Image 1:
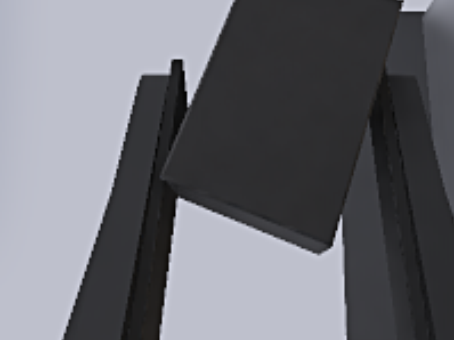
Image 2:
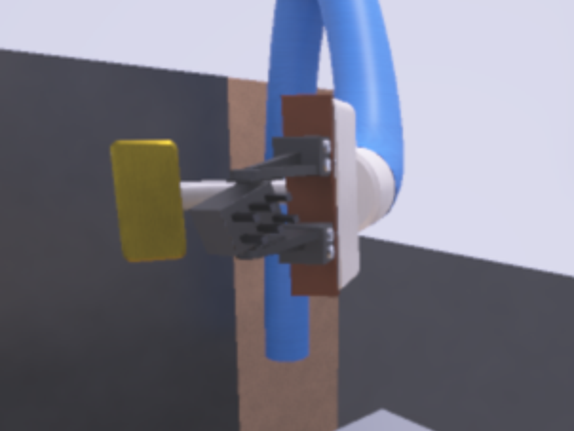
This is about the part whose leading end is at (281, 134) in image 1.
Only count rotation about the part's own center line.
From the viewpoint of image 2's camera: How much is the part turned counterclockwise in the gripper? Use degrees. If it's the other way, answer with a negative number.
20

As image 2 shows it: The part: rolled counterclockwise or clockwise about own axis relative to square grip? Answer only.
counterclockwise

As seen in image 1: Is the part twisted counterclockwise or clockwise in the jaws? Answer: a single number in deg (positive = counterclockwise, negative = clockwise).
-20

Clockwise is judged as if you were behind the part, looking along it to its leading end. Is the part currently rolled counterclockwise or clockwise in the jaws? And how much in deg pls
20 degrees clockwise
